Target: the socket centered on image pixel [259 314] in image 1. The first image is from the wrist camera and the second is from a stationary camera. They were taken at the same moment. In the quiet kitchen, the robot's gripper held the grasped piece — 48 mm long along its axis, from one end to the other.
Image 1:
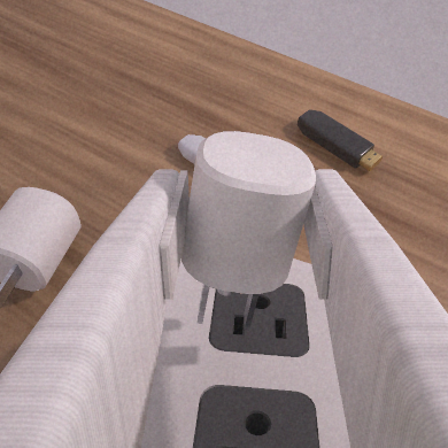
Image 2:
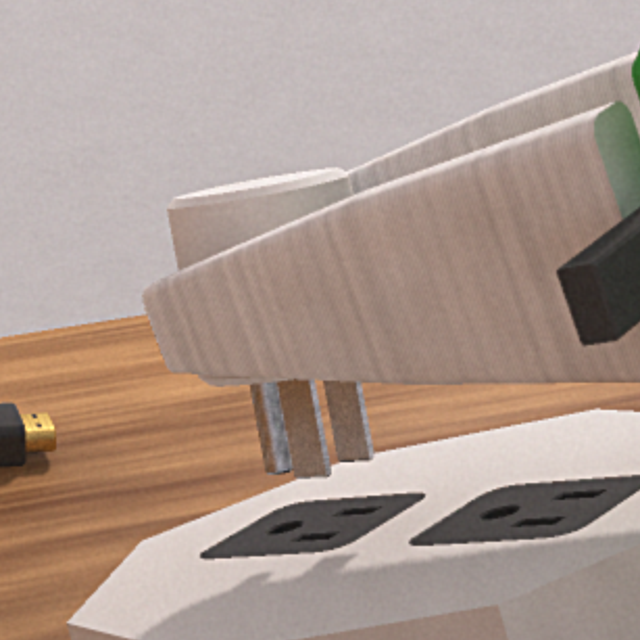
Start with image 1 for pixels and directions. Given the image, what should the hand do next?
Tilt the grasped piece's rear end 6.5° left, pivoting on its leading end. Twist it 2.3° clockwise, as seen from its rear end. Shift the grasped piece 10.7 mm right and 11.9 mm away from the camera. Then guide it straight in.
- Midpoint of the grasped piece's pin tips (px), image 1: (224,305)
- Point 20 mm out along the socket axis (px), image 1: (265,263)
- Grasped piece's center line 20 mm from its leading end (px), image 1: (236,250)
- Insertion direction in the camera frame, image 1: [-0.07, 0.89, 0.45]
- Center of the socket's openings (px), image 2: (311,525)
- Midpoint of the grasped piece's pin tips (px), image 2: (309,470)
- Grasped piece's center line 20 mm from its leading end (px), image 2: (287,351)
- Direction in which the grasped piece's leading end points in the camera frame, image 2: [0.19, 0.98, 0.02]
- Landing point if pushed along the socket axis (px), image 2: (330,544)
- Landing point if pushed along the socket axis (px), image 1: (222,339)

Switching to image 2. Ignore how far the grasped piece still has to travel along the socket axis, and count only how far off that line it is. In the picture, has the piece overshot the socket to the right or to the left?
It has overshot to the right.

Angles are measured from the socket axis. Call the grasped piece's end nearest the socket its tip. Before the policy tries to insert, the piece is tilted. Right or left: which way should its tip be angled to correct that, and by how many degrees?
Right, 5.5 degrees

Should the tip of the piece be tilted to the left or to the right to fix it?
The tip should be tilted to the right.
